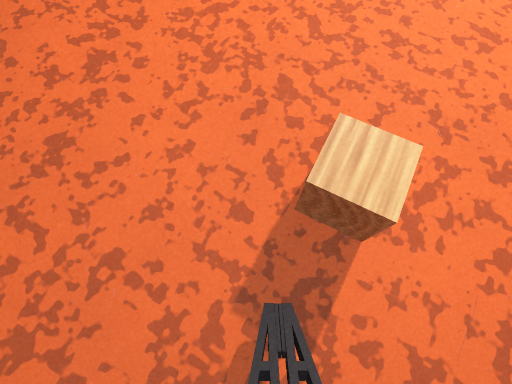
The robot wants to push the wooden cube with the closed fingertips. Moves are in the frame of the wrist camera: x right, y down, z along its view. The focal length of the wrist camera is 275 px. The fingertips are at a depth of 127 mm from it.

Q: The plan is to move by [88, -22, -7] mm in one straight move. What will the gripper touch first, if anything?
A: Nothing

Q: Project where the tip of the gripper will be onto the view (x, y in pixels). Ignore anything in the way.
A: [480, 262]
